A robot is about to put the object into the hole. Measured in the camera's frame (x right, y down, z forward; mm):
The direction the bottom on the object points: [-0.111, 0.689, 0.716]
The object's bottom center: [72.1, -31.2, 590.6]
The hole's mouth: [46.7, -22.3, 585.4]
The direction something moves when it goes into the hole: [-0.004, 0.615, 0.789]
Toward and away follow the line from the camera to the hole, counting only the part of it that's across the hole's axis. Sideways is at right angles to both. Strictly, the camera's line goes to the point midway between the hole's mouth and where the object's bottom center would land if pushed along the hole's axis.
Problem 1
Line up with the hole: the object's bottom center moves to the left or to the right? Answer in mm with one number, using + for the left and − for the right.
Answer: 23.5
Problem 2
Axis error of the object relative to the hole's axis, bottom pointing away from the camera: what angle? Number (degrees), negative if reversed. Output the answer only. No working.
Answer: -7
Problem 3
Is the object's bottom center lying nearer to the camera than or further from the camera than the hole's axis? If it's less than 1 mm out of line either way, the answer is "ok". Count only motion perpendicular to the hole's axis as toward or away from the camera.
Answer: further
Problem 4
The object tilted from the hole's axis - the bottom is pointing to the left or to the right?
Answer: left
